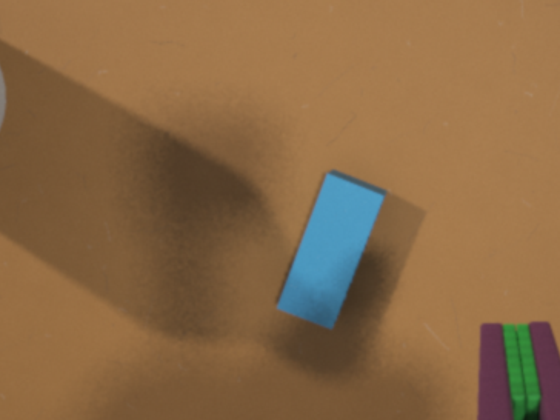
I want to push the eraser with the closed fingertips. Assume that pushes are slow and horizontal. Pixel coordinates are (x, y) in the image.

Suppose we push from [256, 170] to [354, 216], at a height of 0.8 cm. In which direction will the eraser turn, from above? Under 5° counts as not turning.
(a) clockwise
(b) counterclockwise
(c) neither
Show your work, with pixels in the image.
In the image, it goes mostly right.
The center of mass is at [332, 248].
The push's line passes above the center of mass.
Pushing right, above the center of mass, turns it clockwise.
Answer: a
